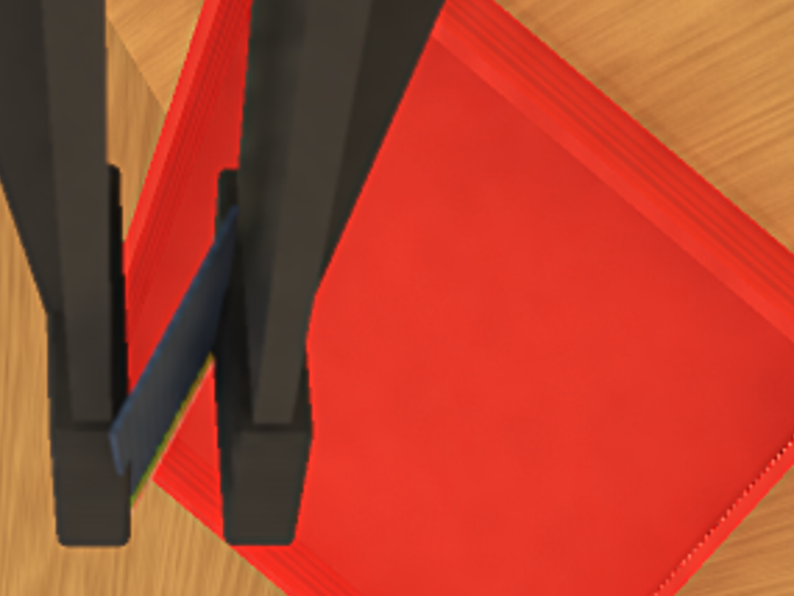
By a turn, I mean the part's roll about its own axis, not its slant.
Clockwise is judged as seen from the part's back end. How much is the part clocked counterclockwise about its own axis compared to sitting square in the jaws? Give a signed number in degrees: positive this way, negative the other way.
-30

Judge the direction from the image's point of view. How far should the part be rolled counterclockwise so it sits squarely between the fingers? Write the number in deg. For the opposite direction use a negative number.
30

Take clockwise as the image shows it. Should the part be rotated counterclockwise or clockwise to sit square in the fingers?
counterclockwise

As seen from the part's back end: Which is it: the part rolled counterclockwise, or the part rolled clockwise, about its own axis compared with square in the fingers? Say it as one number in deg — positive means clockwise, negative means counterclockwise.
30
